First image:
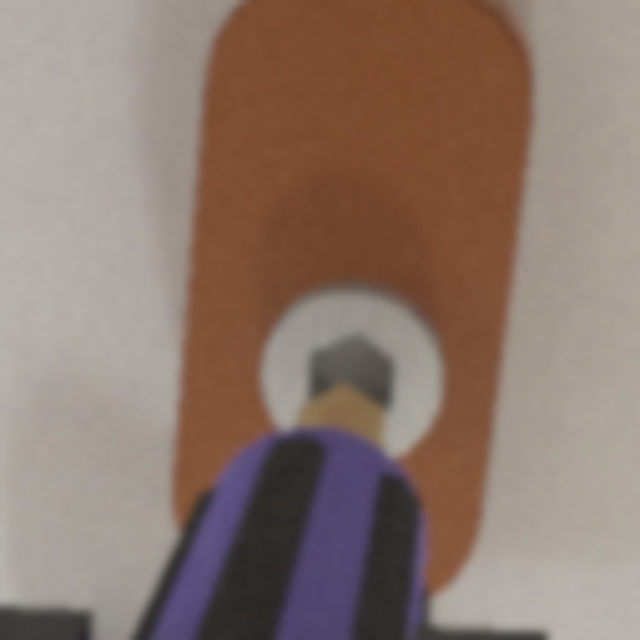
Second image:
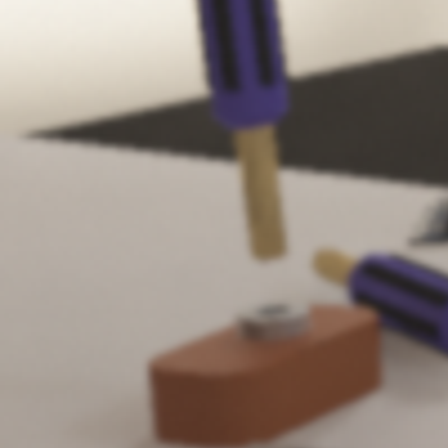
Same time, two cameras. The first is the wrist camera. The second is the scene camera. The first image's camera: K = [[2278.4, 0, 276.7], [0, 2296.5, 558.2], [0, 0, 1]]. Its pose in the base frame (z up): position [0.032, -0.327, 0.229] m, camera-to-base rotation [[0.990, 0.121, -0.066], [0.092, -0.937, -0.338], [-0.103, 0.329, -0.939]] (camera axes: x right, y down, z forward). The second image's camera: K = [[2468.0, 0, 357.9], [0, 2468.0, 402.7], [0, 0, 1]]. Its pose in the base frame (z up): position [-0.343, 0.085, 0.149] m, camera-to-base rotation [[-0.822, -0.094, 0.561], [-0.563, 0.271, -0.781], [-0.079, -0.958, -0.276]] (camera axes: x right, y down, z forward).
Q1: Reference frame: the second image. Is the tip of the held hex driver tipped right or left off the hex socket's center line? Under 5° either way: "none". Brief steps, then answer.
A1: Tip at [269, 257]
50 mm back along its center line: [244, 58]
If it were straight, that would be at [251, 56]
The difference has a component of 7.8 px left
At about 4.13 px/mm, that's 7.8 / 4.13 = 1.9 mm
Its rear end leans asin(1.9 / 50) = 2° that way, so its tip points right
Answer: none
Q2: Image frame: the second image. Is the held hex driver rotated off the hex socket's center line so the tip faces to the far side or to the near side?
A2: far side
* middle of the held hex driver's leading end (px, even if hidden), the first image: [342, 430]
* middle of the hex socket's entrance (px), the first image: [351, 380]
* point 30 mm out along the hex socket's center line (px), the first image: [327, 467]
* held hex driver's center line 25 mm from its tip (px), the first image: [325, 497]
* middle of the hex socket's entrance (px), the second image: [272, 310]
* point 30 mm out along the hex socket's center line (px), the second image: [261, 192]
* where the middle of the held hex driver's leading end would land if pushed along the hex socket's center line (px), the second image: [274, 309]
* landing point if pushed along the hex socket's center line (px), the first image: [352, 394]
